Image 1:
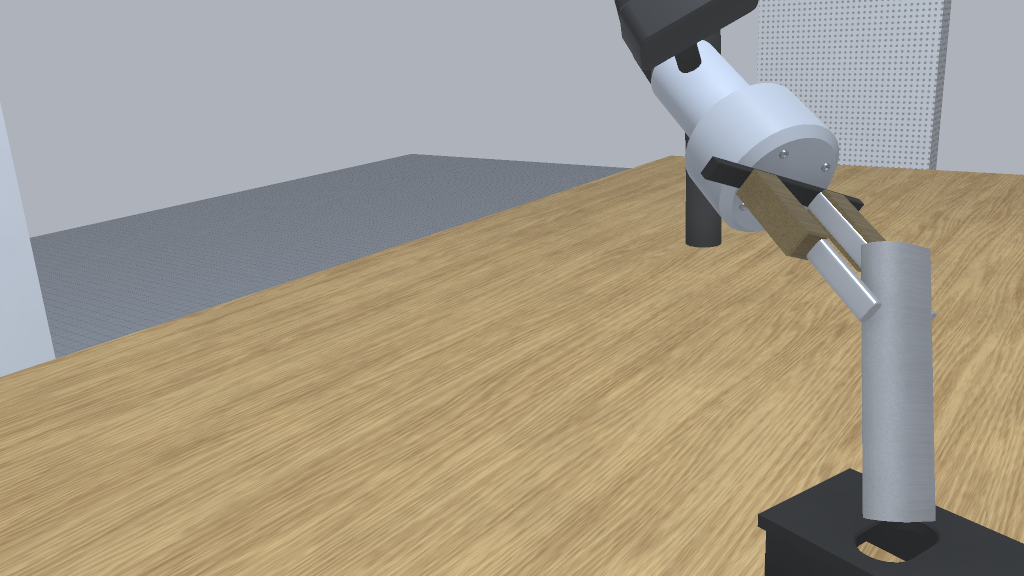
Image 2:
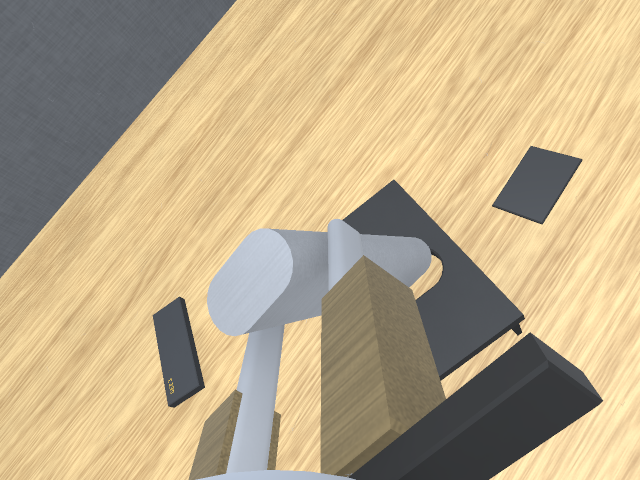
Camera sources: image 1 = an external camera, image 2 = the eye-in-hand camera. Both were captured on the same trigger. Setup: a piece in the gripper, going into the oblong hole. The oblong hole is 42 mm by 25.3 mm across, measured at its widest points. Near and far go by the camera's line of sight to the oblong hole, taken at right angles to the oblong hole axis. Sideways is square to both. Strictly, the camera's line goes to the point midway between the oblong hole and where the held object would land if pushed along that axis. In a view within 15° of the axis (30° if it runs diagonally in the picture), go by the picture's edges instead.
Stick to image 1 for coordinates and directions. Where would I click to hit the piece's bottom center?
(899, 518)

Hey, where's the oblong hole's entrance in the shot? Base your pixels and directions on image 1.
(896, 537)

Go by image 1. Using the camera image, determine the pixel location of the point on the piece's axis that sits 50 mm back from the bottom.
(897, 406)

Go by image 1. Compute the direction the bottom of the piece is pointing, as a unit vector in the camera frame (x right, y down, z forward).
[-0.05, 0.99, -0.14]

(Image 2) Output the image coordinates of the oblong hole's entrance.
(406, 278)

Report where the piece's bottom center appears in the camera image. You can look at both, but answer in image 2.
(401, 268)

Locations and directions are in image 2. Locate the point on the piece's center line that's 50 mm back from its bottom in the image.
(358, 272)

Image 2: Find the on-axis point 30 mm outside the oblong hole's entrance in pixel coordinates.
(388, 255)

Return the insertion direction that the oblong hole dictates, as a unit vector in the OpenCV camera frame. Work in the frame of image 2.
[0.44, 0.46, 0.77]

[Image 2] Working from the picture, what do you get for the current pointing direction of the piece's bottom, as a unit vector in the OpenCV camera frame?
[0.52, 0.02, 0.86]

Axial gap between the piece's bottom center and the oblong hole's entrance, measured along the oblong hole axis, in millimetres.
11 mm

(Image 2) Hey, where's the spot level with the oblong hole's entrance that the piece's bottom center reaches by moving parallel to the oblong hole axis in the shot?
(407, 276)

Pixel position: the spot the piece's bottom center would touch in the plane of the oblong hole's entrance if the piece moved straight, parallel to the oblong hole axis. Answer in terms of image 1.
(897, 539)

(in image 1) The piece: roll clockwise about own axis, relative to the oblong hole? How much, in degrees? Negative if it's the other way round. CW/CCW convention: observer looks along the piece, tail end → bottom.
0

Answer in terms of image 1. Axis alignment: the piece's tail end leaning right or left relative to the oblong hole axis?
left

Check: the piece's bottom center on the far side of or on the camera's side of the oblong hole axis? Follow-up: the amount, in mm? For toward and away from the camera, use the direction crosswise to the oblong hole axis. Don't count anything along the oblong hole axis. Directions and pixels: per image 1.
camera's side, 2 mm

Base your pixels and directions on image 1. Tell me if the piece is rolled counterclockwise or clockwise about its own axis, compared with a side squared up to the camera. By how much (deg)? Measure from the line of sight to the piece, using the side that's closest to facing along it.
clockwise, 32°

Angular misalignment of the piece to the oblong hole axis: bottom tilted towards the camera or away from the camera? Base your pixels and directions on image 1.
towards

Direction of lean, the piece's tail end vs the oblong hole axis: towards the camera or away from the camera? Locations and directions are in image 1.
away
